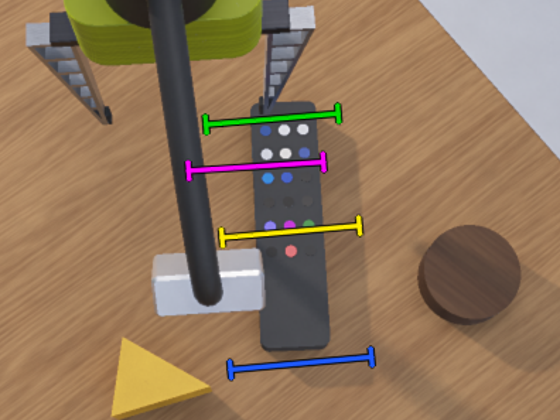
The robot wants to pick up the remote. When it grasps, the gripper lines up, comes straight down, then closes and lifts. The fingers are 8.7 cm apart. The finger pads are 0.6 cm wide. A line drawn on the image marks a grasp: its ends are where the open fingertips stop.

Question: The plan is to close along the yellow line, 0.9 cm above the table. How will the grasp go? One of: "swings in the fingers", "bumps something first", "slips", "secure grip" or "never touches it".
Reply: secure grip
